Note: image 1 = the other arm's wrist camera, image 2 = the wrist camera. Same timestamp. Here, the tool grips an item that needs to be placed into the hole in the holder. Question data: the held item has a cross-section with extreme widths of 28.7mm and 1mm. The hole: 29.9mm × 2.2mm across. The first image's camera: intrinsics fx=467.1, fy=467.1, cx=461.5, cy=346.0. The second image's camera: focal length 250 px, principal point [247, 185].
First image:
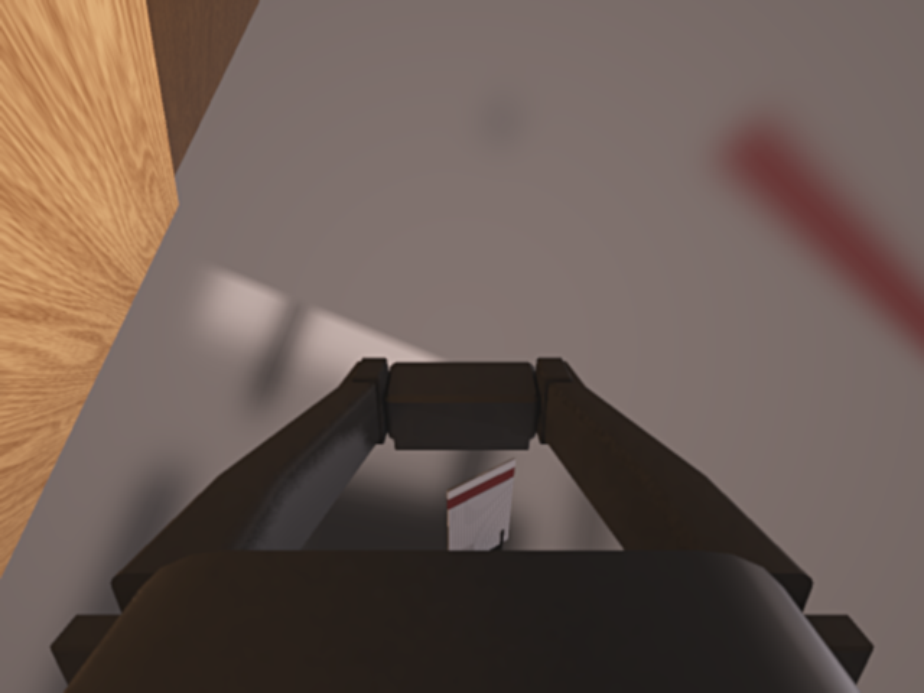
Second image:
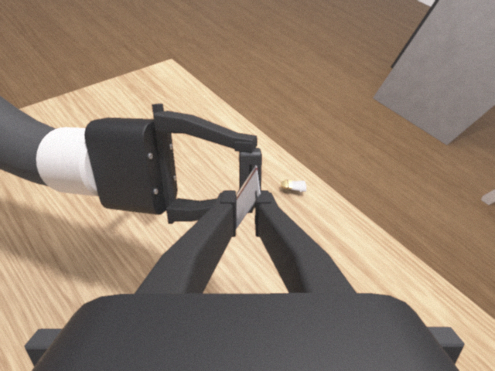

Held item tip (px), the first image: [482, 474]
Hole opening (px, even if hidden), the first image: [461, 432]
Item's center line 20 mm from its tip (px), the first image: [481, 508]
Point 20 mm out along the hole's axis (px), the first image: [461, 471]
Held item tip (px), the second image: [246, 181]
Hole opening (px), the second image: [250, 181]
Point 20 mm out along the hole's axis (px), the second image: [250, 191]
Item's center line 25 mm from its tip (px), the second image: [246, 194]
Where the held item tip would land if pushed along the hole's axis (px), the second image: [246, 173]
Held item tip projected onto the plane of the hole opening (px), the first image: [483, 439]
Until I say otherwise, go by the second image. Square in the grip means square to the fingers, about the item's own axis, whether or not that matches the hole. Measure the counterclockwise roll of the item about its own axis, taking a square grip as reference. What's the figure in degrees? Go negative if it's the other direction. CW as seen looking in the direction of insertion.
-30.9
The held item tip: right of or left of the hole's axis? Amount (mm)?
3 mm left
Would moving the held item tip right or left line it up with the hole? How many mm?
3 mm right
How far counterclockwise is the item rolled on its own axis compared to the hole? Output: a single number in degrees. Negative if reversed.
-30.9
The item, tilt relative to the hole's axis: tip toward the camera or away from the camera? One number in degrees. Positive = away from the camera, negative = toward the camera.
0.0
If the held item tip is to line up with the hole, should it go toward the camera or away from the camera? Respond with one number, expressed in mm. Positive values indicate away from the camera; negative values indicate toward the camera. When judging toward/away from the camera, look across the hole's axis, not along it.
7
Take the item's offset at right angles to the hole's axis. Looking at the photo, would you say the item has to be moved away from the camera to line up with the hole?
Yes
